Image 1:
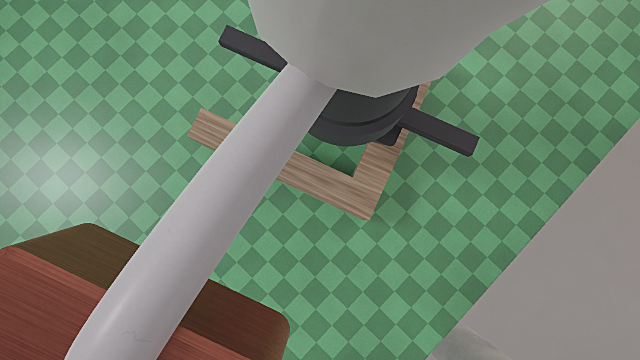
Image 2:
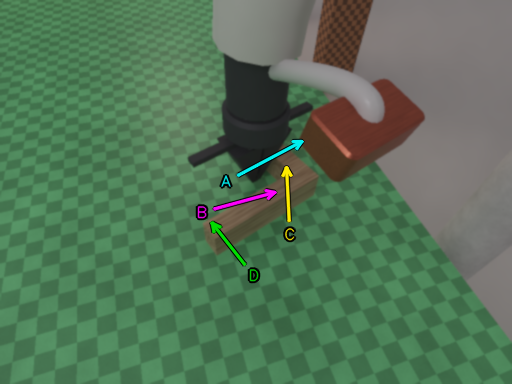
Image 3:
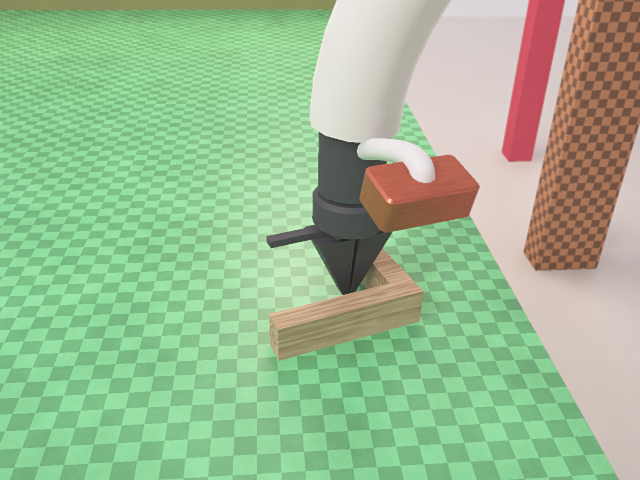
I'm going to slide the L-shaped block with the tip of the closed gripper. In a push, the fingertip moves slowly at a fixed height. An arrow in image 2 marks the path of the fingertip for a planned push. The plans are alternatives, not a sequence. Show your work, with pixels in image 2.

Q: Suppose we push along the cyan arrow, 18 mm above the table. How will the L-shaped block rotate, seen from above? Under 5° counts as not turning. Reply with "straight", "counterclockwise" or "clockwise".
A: Center of mass: (266, 182)
Path: (238, 175) to (301, 141)
Looking along the push, its line passes 21 mm left of the center of mass.
Pushing on the left turns it clockwise.
Answer: clockwise

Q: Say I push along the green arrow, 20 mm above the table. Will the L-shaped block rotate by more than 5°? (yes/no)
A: Center of mass: (266, 182)
Path: (244, 264) to (212, 223)
Looking along the push, its line passes 71 mm left of the center of mass.
Pushing on the left turns it clockwise.
Answer: yes
